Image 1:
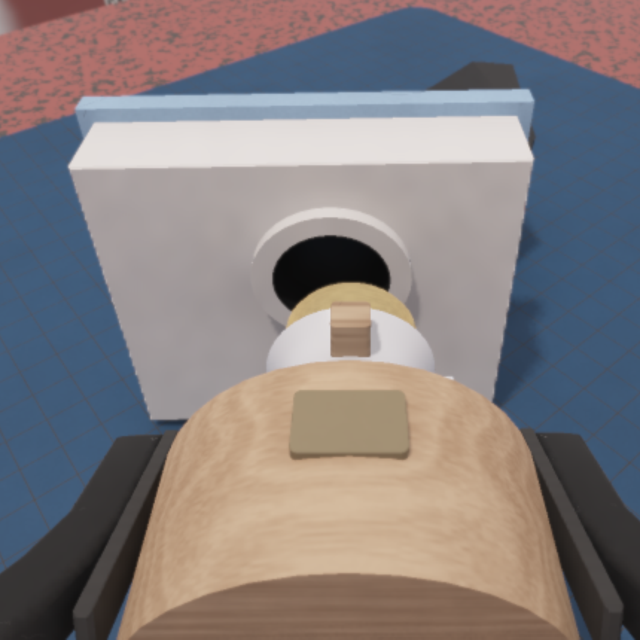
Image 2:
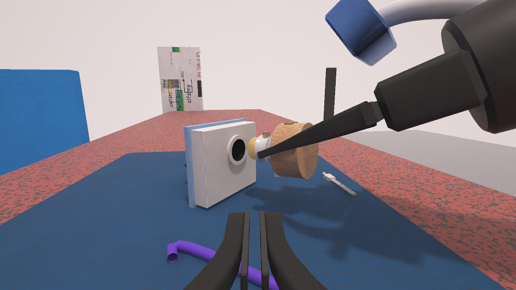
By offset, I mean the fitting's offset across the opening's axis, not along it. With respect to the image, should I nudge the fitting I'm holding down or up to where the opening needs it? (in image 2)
down
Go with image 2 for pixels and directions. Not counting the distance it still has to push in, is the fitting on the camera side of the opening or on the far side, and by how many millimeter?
On the far side, 2.8 mm.
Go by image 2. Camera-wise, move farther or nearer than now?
Nearer
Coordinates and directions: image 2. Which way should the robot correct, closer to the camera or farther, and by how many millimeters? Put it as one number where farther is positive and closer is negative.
-2.8 mm
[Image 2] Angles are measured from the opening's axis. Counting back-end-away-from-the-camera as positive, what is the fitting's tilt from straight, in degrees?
-2 degrees
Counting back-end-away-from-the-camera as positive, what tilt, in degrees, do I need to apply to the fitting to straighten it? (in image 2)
2 degrees
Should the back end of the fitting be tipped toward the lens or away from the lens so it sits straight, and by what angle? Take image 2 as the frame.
Away from the lens, 2°
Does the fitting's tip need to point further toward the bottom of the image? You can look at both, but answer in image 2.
No
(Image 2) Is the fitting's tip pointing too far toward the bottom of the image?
Yes
